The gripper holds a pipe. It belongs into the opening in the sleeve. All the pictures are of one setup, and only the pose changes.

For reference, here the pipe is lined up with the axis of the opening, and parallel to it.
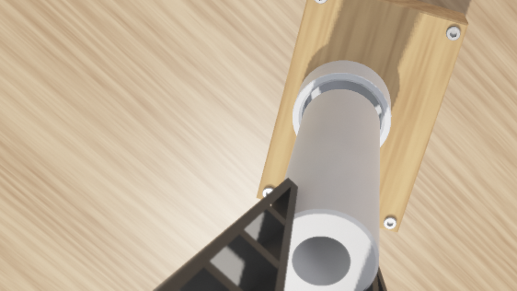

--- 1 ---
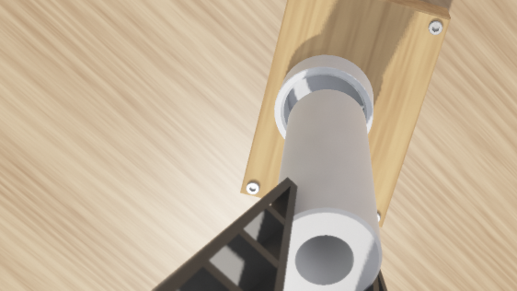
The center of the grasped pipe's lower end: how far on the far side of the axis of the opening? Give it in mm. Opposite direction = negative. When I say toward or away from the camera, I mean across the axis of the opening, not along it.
1.8
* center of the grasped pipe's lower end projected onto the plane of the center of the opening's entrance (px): [328, 118]

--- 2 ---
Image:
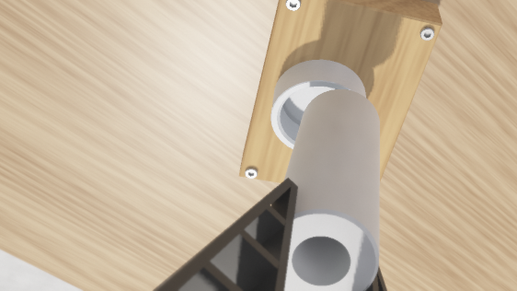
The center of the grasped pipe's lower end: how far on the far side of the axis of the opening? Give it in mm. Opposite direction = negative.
-8.1
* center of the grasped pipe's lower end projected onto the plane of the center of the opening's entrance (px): [340, 105]
